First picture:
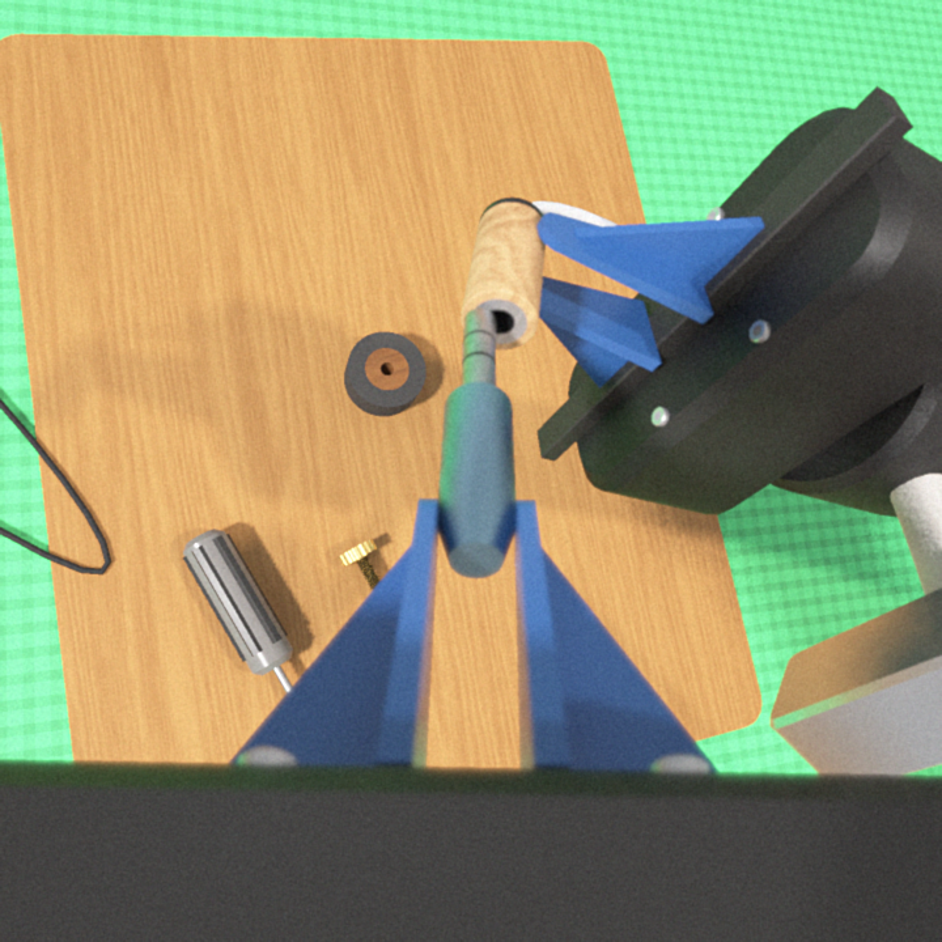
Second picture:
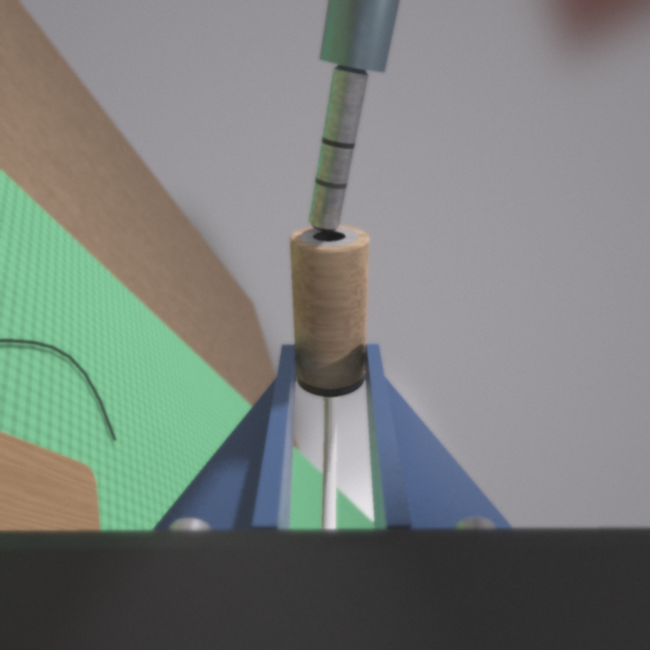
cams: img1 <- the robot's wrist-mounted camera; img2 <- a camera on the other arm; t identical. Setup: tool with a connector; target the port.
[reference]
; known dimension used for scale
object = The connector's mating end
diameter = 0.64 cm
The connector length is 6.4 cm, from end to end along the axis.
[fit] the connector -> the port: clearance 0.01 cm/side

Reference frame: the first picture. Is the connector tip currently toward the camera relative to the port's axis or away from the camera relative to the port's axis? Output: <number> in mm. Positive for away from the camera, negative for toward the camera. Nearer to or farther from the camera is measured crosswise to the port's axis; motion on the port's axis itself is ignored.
-0.3
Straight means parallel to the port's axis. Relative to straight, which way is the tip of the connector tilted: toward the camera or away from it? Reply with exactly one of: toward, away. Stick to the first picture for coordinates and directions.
away
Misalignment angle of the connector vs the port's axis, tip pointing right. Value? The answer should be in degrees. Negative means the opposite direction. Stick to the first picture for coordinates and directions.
-5
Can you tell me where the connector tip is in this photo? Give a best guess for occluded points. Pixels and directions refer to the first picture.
x=479, y=319
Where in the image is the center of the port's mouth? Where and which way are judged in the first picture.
x=499, y=321
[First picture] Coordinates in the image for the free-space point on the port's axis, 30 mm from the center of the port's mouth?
x=482, y=431
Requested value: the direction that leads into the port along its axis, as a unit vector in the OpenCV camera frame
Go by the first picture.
[0.12, -0.77, 0.63]
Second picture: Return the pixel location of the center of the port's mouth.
x=329, y=236
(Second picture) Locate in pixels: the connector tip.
x=323, y=227
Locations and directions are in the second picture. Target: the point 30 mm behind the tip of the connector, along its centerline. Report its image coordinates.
x=352, y=65
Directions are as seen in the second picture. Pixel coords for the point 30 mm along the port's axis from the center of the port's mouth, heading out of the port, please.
x=327, y=67
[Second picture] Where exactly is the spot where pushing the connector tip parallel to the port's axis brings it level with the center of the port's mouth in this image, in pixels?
x=323, y=230
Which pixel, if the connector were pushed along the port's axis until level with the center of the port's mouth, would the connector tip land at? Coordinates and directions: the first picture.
x=479, y=317
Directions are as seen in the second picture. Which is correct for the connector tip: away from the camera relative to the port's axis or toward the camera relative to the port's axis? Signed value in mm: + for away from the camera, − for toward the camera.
3.8
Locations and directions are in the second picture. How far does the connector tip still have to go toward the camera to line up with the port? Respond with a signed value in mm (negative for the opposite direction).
3.8
